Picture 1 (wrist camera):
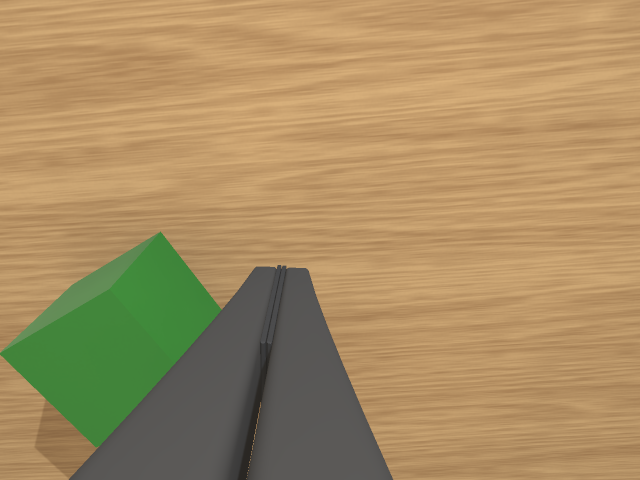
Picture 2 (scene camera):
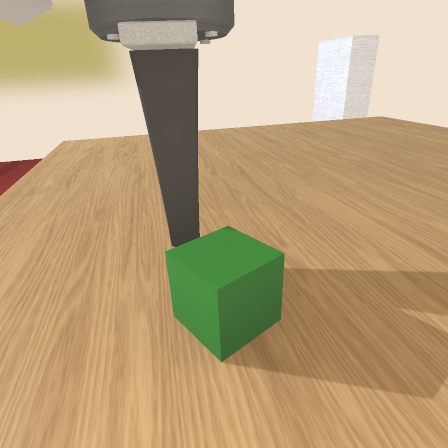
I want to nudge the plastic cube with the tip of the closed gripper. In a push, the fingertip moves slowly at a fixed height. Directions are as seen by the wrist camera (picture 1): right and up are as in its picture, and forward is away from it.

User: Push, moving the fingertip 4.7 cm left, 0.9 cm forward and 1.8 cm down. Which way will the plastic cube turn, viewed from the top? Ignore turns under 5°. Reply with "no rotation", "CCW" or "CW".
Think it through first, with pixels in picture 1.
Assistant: The push goes from (281, 290) to (123, 350).
In picture 1, it goes mostly left.
The center of mass is at (129, 334).
The push's line passes below the center of mass.
Pushing left, below the center of mass, turns it clockwise.
Answer: CW

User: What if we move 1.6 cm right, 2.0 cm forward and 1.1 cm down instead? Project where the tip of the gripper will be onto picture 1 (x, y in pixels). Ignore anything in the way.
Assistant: (338, 317)

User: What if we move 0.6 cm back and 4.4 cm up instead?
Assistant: (280, 124)
